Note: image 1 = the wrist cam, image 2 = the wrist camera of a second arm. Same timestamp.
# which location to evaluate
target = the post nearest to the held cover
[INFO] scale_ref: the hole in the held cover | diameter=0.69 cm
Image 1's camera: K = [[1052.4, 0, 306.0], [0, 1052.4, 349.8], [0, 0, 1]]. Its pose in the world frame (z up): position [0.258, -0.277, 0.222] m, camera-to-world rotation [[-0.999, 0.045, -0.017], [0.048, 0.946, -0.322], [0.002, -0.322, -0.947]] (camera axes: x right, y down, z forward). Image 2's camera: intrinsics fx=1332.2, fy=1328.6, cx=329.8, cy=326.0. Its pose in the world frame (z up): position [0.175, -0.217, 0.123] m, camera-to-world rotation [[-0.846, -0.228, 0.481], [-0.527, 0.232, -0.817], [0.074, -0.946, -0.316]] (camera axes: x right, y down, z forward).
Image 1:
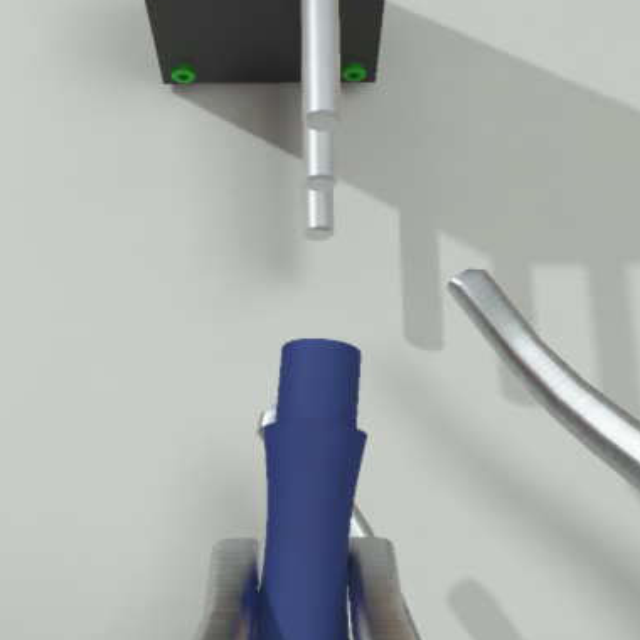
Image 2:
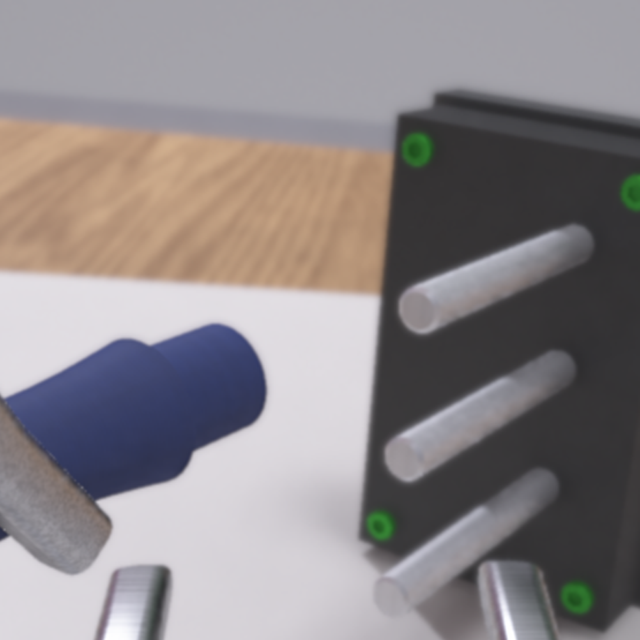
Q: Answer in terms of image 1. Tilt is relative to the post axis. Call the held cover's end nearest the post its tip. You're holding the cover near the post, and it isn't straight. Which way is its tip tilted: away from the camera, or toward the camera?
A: toward

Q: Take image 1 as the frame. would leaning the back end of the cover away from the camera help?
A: no

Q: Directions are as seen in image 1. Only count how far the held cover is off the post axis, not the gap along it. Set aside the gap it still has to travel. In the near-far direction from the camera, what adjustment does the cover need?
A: Move it farther from the camera.

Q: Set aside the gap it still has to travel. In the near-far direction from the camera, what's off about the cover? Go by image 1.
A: It's too near the camera.
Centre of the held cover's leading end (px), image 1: (321, 349)
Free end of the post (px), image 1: (322, 123)
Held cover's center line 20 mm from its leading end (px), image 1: (311, 480)
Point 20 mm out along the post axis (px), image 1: (323, 233)
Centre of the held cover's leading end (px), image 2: (227, 375)
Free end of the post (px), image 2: (417, 310)
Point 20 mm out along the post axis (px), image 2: (333, 346)
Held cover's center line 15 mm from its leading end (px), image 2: (125, 417)
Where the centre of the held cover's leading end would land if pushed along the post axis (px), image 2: (414, 299)
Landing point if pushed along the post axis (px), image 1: (317, 119)

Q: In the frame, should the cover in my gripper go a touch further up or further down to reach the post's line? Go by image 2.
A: down

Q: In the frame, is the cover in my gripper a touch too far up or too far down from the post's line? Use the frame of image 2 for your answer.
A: up
